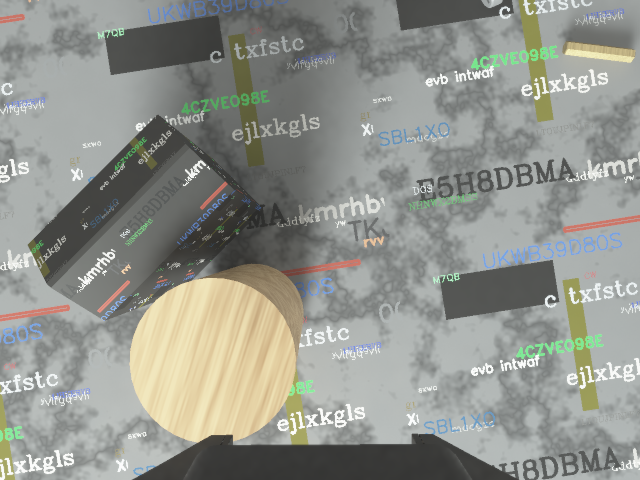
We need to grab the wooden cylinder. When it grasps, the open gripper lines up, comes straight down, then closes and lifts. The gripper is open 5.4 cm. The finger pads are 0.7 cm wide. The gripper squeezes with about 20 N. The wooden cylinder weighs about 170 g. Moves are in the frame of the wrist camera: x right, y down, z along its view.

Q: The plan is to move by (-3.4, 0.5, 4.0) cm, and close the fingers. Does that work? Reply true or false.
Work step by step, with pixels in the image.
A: Open fingertips: (158, 420) and (302, 419)
Their height above the table: 9.5 cm
Way in: clear.
The fingers overlap it by 2.4 cm from their tips.
They meet a corner or a slope.
That's too steep for friction to hold.
Answer: false
